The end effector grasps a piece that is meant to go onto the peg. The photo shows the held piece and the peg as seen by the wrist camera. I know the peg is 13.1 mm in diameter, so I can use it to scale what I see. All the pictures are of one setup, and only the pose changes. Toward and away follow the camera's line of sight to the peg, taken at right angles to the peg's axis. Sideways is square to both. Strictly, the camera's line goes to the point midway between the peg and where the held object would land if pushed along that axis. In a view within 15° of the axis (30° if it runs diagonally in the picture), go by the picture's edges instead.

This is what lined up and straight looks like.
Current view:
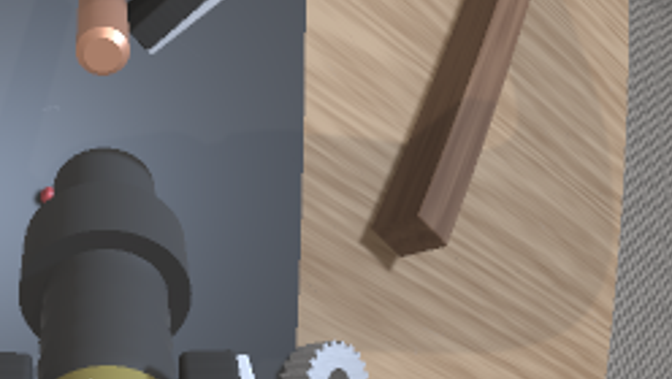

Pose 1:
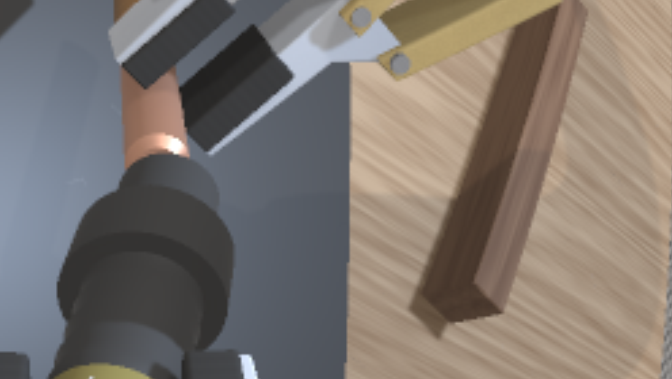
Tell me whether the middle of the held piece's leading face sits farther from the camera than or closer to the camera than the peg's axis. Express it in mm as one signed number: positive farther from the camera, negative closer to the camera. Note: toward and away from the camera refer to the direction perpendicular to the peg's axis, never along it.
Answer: -0.7
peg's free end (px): (157, 167)

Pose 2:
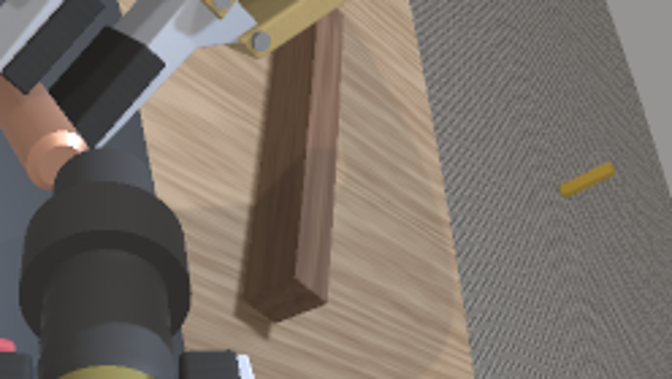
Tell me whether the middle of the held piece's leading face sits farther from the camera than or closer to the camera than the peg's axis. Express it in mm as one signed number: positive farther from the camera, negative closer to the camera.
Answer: 2.7
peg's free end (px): (61, 165)

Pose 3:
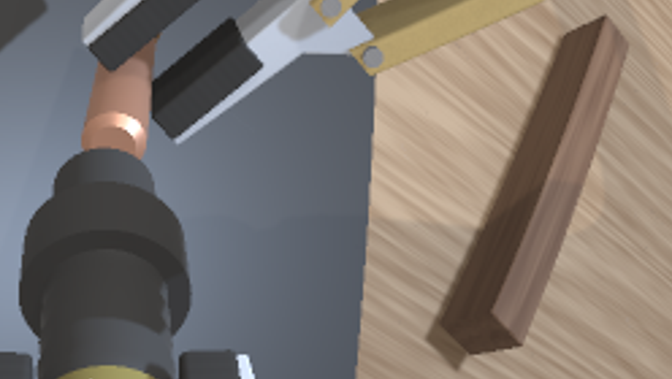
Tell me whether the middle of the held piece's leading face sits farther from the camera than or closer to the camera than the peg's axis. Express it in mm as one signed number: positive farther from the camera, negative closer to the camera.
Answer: 2.9
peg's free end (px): (113, 146)

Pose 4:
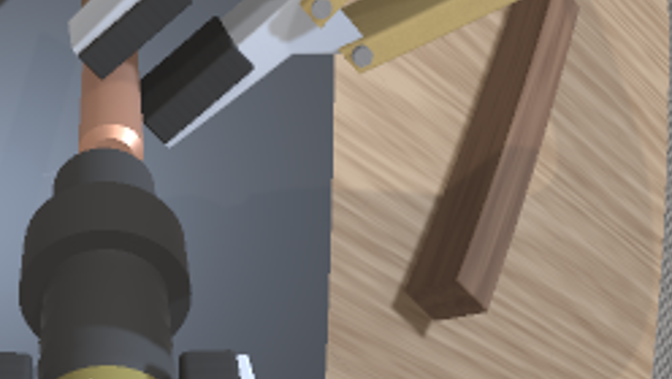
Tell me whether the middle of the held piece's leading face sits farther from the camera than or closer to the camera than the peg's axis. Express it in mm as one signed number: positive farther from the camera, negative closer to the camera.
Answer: 0.8
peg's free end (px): (110, 158)

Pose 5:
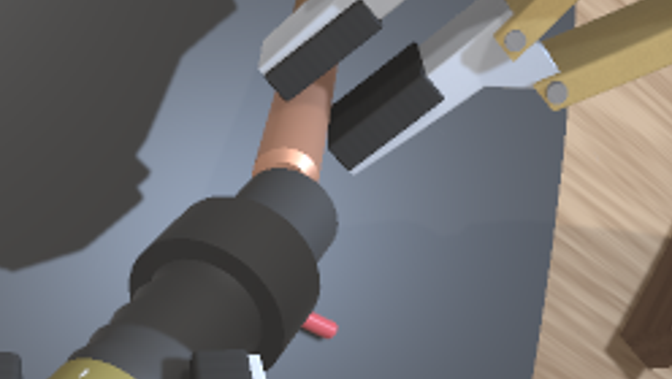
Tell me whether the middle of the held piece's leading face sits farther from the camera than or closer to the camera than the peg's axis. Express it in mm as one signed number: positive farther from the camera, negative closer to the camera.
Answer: -1.6
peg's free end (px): (284, 182)

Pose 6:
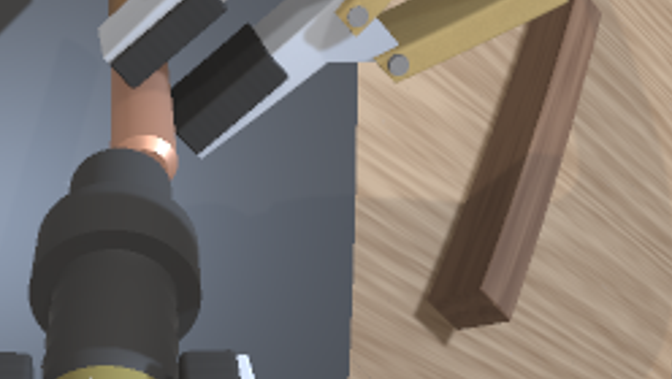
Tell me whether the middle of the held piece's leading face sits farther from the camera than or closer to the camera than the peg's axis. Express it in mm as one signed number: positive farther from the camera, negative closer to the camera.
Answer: 1.2
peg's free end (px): (144, 169)

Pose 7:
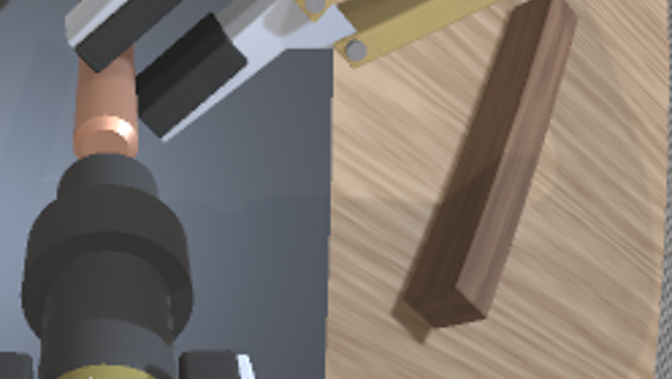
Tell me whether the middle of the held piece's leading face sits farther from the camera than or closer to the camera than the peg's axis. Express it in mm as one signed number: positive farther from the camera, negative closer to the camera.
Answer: 2.9
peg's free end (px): (105, 149)
